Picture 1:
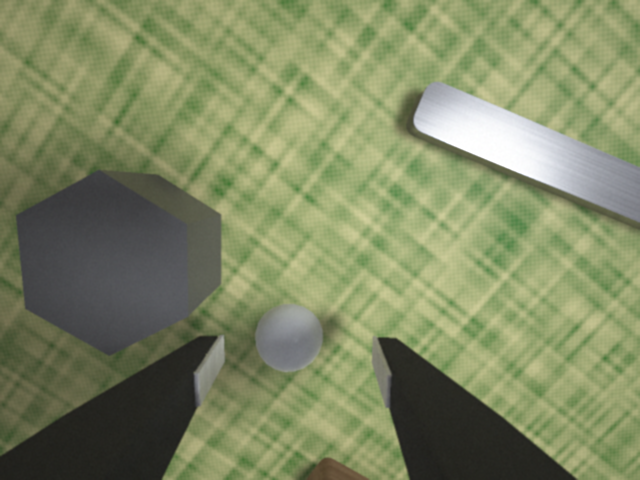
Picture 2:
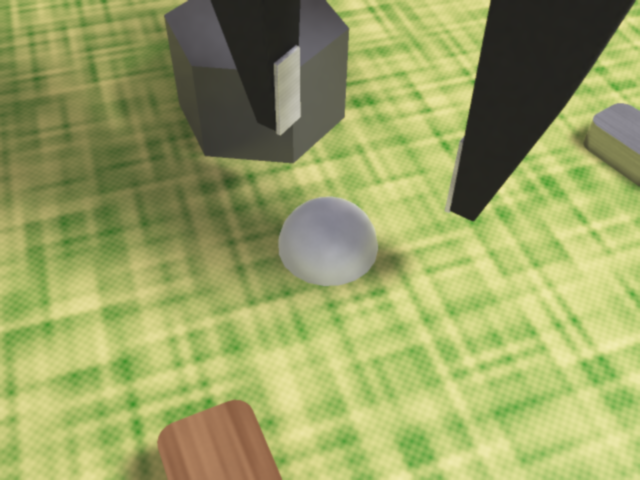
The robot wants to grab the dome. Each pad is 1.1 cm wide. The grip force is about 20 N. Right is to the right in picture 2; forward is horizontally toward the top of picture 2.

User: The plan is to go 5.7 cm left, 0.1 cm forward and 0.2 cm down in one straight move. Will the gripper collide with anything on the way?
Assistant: No.
